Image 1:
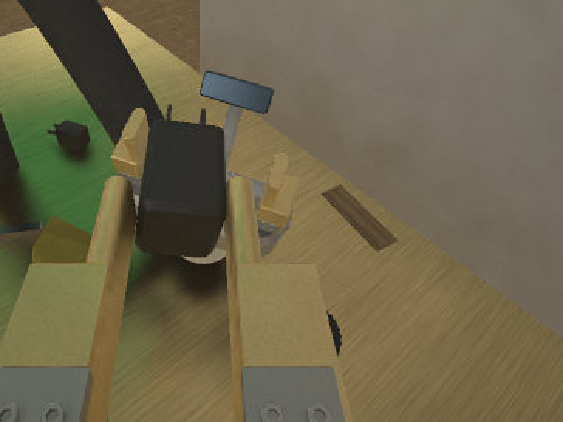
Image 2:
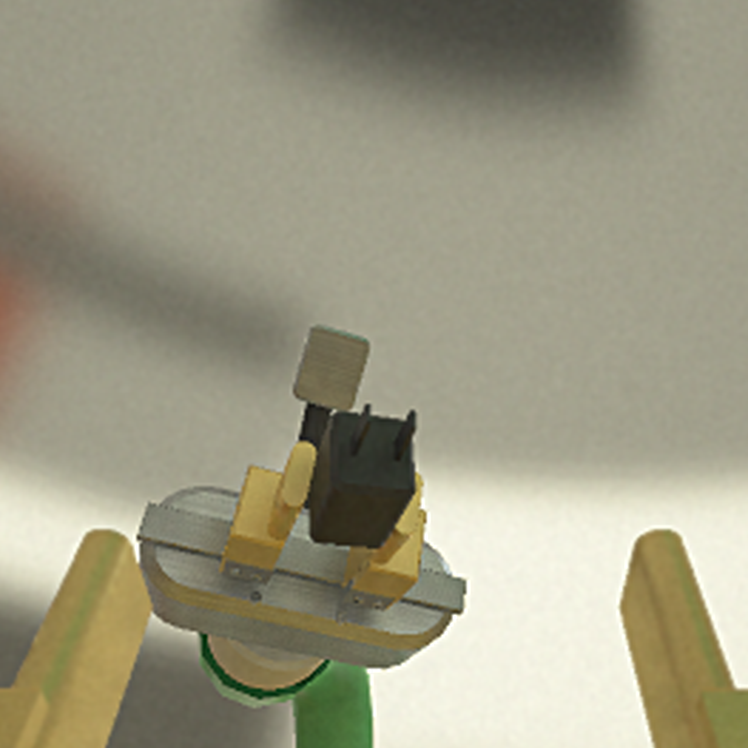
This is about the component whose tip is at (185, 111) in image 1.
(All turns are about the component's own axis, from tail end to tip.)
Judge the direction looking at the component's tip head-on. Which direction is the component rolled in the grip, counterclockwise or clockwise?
Counterclockwise
